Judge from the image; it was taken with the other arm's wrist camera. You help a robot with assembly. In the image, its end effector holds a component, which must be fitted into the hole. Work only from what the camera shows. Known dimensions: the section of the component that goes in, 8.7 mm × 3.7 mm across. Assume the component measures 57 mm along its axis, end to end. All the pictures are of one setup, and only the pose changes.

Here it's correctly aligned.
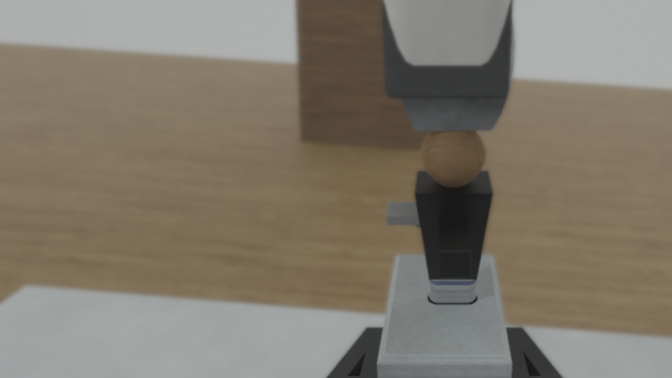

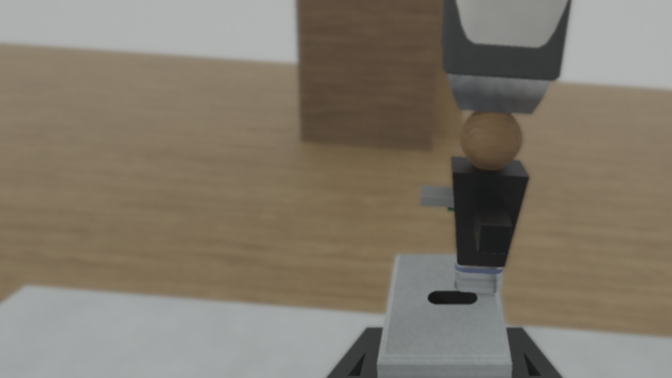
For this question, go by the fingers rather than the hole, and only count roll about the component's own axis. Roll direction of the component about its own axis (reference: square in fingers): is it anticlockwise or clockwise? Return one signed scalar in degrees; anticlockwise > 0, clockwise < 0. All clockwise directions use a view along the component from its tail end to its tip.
0
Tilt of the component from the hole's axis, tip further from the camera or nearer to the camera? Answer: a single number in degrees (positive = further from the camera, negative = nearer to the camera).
-5
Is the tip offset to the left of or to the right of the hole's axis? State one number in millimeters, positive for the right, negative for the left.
4.4

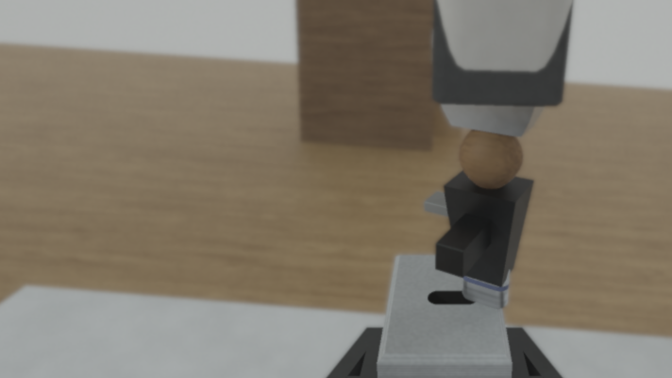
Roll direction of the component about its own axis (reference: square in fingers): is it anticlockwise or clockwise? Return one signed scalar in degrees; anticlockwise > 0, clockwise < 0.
-28
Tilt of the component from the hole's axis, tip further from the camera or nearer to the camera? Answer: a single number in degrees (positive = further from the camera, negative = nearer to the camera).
0
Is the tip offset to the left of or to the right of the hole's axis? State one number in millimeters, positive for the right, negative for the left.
5.9

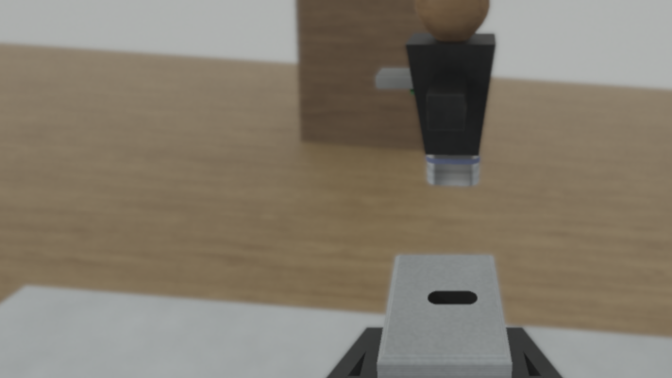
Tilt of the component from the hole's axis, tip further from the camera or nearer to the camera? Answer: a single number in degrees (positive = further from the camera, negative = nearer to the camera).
2
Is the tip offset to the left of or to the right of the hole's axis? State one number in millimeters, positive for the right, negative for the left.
0.0

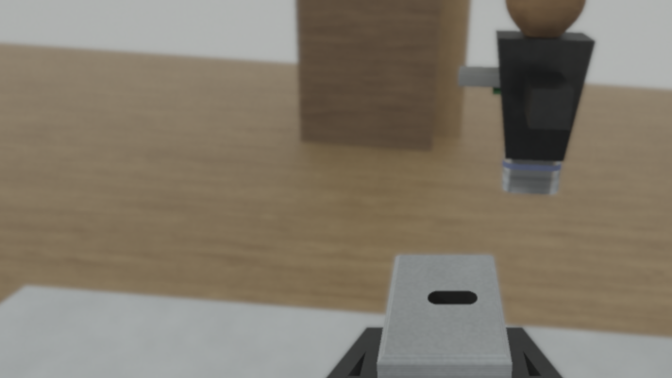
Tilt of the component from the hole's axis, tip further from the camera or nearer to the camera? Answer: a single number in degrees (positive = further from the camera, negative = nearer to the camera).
0
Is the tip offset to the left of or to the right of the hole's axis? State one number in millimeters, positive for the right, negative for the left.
12.1

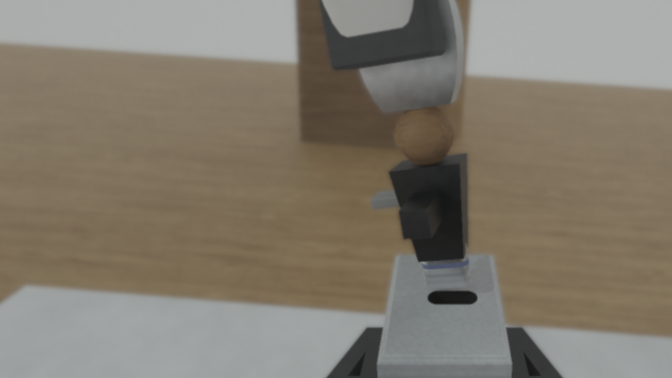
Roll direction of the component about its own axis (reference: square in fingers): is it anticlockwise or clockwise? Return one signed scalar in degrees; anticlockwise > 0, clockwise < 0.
0
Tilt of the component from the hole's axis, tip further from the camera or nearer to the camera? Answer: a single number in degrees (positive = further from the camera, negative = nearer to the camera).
-11
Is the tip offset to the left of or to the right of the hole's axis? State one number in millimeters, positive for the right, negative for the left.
-0.7
